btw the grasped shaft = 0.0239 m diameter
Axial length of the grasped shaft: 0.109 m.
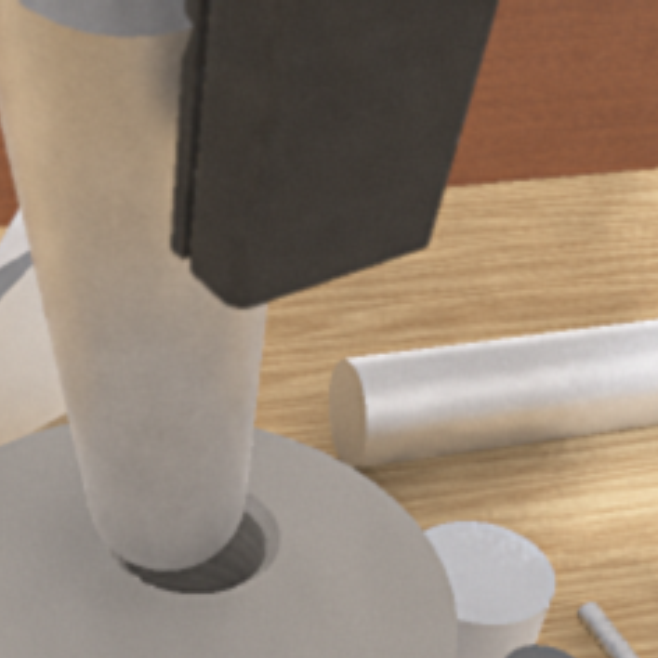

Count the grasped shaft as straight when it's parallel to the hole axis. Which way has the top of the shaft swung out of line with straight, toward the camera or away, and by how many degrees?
Toward the camera, 30°
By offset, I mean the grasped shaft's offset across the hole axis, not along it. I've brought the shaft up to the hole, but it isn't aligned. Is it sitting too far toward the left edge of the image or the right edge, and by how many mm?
The left edge, 4 mm
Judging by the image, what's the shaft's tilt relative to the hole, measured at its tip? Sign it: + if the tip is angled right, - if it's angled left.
2°
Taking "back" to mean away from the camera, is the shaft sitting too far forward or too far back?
too far forward
